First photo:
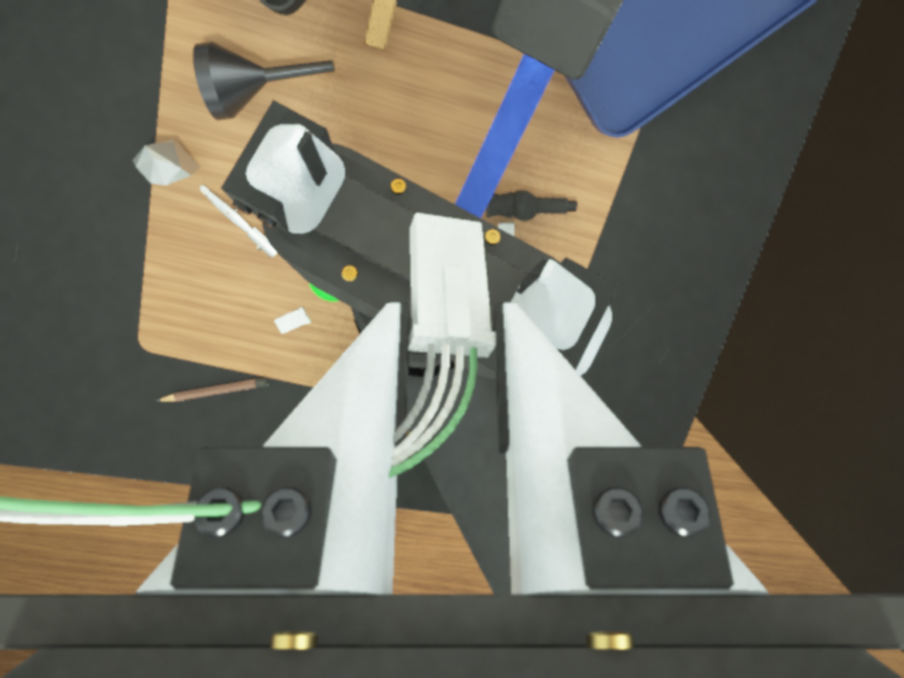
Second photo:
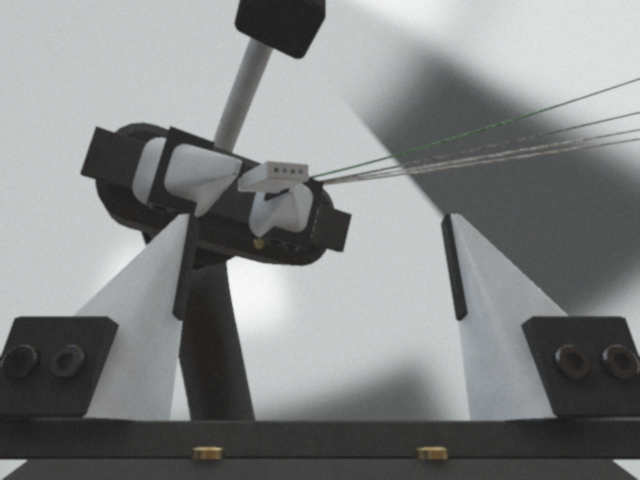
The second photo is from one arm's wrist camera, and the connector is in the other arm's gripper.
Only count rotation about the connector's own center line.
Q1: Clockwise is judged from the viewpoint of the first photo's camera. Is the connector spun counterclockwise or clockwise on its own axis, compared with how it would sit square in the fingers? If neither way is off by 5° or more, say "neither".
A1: Clockwise
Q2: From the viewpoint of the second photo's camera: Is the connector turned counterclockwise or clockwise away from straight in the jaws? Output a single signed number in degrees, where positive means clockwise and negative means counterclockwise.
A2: -16
